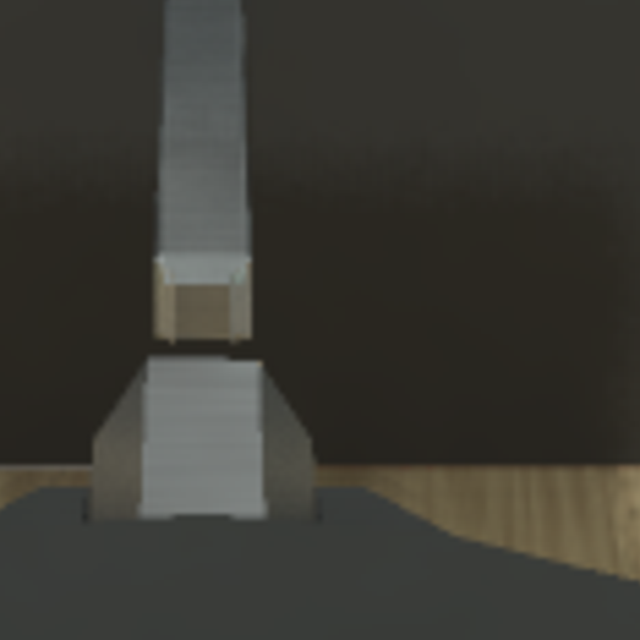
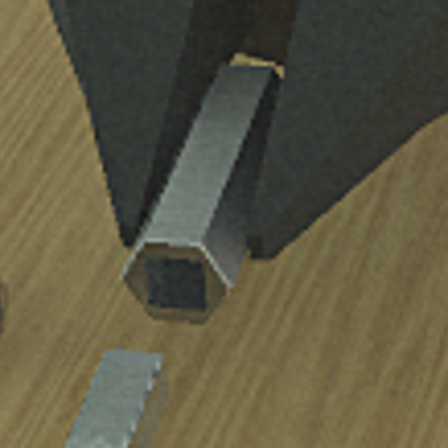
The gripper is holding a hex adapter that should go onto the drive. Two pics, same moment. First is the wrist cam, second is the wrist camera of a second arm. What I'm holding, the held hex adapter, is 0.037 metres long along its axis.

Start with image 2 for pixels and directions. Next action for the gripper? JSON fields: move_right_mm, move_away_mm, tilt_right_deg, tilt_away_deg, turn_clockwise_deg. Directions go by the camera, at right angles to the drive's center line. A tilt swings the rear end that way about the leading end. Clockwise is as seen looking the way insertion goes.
{"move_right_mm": 0.0, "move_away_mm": 0.0, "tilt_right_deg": 0, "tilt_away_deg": 0, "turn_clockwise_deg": 0}

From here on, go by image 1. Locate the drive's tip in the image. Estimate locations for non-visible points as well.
[203, 308]

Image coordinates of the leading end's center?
[202, 437]

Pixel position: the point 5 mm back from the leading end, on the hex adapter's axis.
[202, 488]

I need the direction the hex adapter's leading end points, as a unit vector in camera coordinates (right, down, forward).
[0.00, -0.38, 0.93]

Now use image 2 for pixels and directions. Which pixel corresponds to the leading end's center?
[175, 284]

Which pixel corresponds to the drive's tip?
[140, 367]

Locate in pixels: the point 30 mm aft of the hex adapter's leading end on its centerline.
[237, 135]

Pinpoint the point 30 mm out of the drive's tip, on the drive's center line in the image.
[208, 204]

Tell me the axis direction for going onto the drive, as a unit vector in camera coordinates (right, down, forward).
[-0.23, 0.72, -0.66]

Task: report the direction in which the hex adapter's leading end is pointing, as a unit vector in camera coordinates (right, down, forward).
[-0.23, 0.72, -0.65]

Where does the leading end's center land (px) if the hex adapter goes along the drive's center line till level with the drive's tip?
[141, 367]

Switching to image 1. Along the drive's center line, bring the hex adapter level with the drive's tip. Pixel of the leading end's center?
[202, 308]
